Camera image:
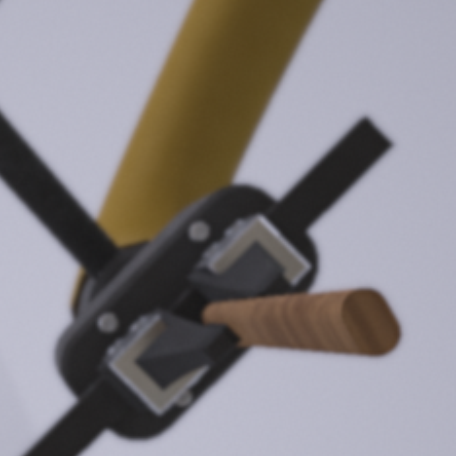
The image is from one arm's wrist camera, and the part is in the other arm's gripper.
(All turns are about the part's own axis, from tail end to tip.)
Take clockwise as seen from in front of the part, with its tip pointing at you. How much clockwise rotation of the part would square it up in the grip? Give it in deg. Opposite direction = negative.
-14

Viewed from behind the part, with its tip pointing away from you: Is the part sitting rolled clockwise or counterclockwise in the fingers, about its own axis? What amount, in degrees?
14° counterclockwise

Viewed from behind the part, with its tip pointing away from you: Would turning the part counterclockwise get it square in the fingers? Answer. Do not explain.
No

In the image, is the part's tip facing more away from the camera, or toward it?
Toward

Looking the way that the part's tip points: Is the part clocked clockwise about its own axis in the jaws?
No
